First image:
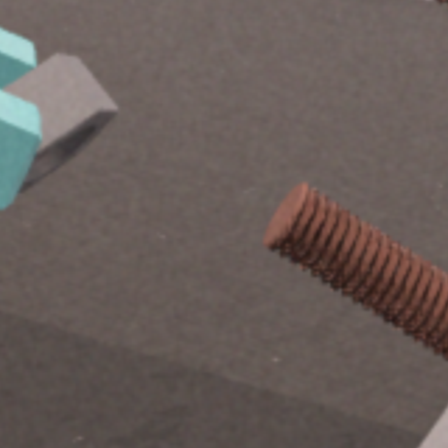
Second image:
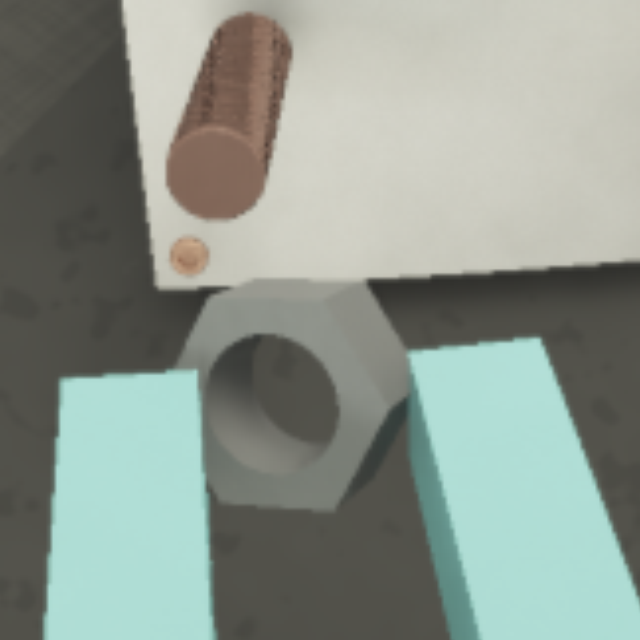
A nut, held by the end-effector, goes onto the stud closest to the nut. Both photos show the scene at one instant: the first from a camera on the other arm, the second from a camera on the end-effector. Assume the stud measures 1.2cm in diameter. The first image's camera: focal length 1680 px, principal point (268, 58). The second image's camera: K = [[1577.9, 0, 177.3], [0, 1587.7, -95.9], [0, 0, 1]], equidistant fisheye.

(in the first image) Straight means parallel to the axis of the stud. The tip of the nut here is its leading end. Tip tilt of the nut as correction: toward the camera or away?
As correction, the tip should be tilted 15° away from the camera.
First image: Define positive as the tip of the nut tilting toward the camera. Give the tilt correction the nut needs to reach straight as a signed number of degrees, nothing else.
-15
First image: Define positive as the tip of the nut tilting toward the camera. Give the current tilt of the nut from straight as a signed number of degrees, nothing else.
15
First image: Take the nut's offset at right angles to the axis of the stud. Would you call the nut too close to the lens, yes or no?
Yes
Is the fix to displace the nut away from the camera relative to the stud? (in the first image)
Yes
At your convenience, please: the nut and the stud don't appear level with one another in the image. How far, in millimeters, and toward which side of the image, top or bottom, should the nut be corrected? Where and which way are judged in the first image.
Toward the top, 9.8 mm
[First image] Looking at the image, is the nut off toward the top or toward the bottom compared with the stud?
It's off toward the bottom of the image.
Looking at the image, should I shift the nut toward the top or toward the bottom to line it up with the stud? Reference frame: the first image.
Shift it toward the top of the image.
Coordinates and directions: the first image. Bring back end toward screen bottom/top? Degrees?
Toward screen bottom, 20°
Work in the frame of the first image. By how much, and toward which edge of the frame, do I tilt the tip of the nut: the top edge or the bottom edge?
20° toward the top edge
